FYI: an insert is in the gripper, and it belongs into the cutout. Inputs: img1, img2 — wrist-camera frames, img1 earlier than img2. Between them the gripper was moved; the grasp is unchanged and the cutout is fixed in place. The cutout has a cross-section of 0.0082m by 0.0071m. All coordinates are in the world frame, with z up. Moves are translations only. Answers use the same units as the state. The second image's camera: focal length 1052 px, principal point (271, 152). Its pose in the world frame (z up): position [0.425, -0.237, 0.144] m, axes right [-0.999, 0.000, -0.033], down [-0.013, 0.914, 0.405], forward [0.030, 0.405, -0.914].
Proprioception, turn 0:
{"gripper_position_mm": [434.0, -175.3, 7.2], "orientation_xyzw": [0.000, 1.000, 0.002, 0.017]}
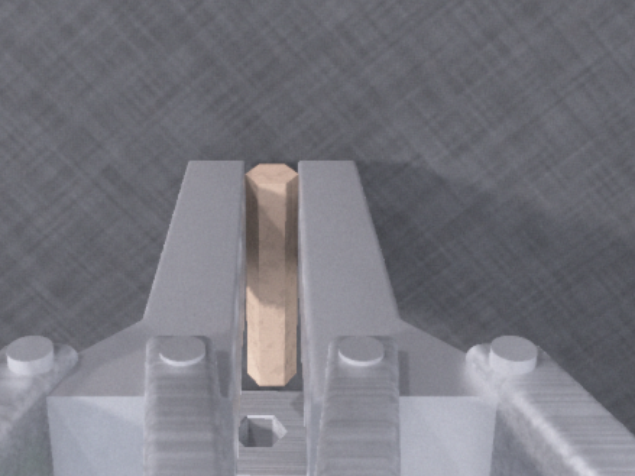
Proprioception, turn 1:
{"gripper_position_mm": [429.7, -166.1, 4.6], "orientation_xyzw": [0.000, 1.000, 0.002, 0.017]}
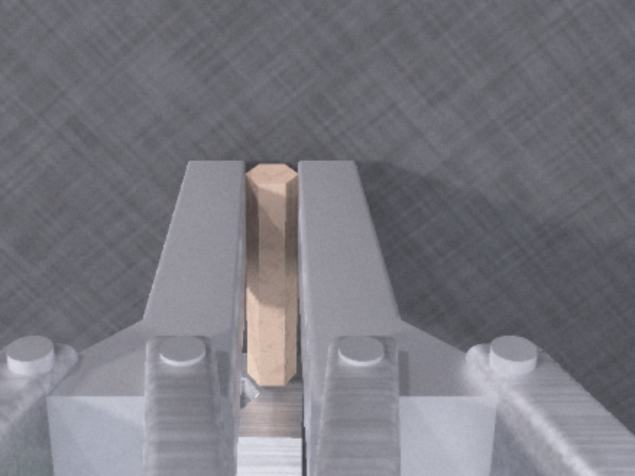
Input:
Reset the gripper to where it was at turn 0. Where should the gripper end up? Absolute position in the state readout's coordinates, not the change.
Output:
[434.0, -175.3, 7.2]

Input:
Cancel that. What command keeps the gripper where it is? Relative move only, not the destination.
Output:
[0.0, 0.0, 0.0]
